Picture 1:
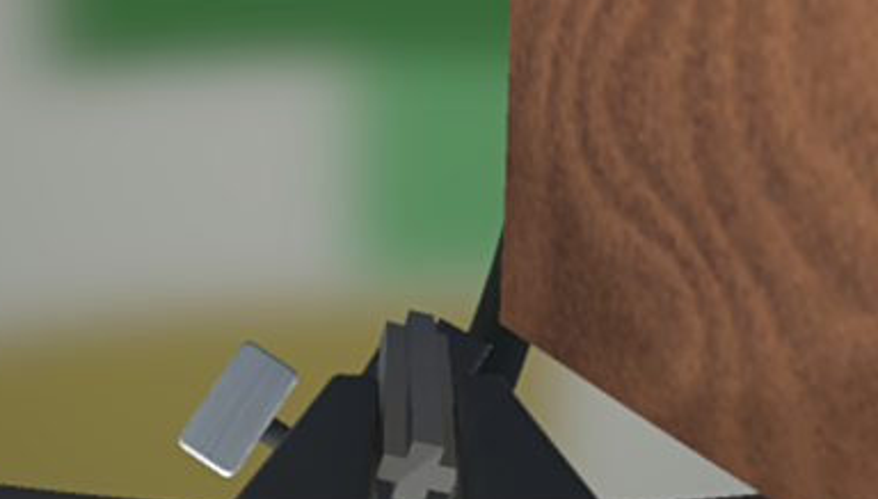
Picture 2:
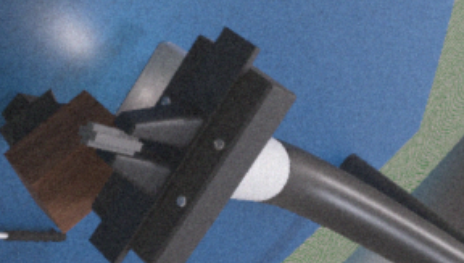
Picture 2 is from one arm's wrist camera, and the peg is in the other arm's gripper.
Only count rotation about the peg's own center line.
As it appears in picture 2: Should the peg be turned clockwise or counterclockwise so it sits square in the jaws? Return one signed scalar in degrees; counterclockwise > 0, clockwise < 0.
-16
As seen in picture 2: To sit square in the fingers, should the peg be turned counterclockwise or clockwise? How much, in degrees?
Clockwise, 16°
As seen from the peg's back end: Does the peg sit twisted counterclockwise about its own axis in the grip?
No
